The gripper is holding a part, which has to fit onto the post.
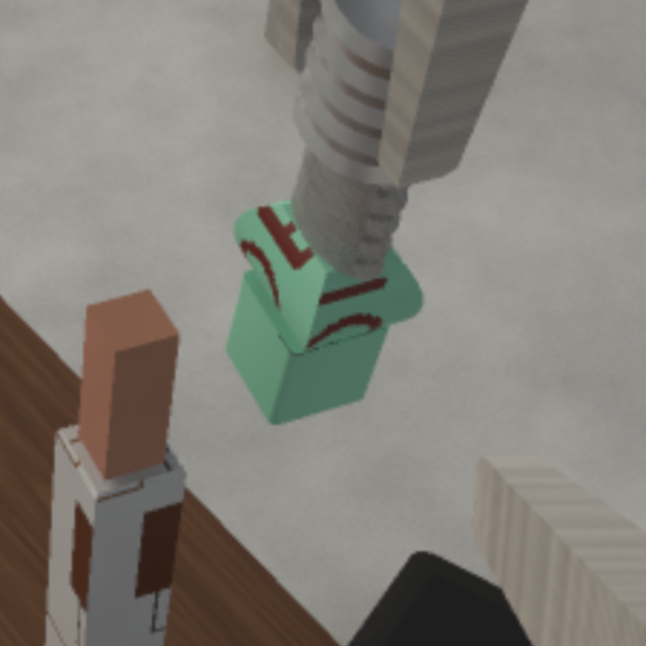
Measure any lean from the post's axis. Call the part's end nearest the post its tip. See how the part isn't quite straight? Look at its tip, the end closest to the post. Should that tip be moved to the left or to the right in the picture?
Right

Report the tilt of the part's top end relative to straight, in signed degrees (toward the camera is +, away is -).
+5.3°

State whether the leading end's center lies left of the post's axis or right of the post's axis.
right

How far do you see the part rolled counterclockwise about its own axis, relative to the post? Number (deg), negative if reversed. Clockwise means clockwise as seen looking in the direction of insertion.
0.0

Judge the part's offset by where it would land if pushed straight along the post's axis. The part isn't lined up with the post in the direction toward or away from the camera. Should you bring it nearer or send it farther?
Farther

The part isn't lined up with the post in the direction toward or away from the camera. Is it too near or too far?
Too near

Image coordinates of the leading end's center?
[293, 373]

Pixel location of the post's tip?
[132, 319]

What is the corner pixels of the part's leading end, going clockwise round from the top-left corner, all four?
[222, 347], [315, 321], [366, 399], [270, 428]

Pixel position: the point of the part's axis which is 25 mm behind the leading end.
[337, 230]

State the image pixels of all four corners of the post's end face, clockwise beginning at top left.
[86, 305], [149, 288], [180, 334], [115, 352]

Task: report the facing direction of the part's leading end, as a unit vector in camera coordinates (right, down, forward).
[-0.07, 0.61, 0.79]

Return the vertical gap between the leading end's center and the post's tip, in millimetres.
4 mm

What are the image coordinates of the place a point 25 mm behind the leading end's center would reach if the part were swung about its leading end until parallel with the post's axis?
[324, 214]

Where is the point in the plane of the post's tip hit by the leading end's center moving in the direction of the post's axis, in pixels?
[289, 394]
